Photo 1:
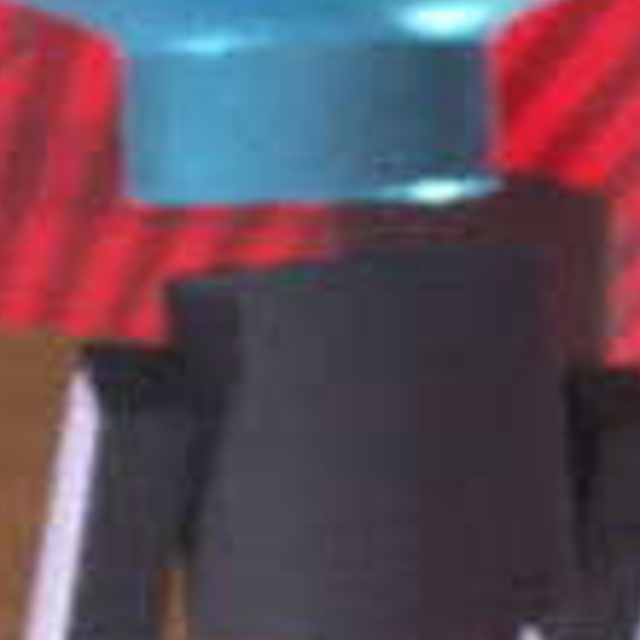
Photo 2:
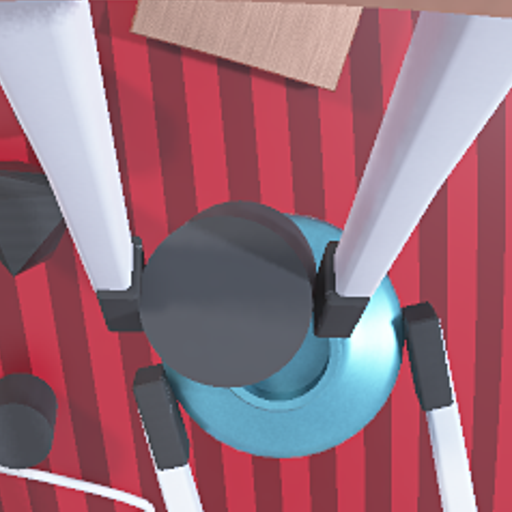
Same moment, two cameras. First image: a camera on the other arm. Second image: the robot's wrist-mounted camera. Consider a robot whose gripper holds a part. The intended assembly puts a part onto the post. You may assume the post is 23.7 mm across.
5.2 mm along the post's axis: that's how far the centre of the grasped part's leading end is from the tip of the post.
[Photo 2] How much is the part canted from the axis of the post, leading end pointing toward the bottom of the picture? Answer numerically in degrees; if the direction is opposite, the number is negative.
-6
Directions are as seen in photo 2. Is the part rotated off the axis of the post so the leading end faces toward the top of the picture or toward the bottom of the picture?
Up
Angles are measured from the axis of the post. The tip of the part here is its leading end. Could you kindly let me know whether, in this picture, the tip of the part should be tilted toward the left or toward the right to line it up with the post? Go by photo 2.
The tip should be tilted toward the left.
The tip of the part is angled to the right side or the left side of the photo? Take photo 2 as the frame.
It is angled to the right side.
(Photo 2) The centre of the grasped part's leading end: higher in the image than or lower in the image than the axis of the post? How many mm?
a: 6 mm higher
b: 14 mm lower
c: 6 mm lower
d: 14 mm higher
d
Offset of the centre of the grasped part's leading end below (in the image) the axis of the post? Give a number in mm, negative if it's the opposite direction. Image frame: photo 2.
-14
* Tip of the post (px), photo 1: [312, 194]
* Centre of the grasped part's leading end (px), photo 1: [352, 262]
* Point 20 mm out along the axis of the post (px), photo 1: [323, 507]
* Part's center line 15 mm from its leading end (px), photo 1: [371, 478]
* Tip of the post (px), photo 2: [277, 349]
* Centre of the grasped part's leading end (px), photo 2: [240, 276]
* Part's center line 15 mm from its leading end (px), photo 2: [231, 291]
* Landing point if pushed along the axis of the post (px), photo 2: [243, 274]
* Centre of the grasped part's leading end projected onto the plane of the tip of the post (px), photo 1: [350, 187]
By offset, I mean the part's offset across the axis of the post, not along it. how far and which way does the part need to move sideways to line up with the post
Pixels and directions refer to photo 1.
2 mm left
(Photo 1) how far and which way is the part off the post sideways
2 mm right
